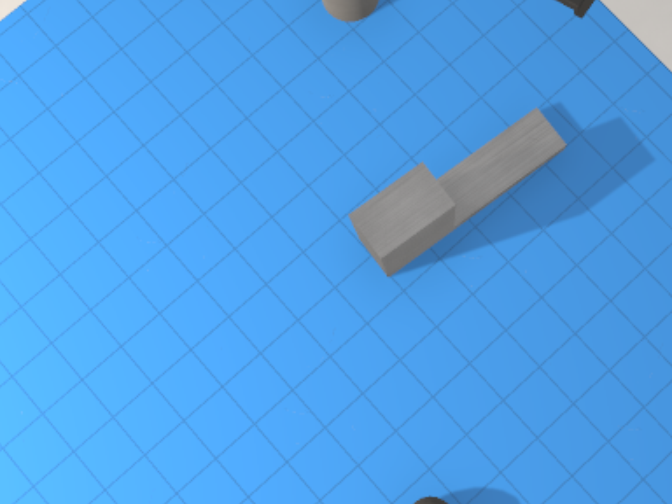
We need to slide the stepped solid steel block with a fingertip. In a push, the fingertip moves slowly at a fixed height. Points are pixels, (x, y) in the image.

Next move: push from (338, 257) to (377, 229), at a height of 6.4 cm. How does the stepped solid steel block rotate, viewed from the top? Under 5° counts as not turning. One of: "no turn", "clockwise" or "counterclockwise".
no turn
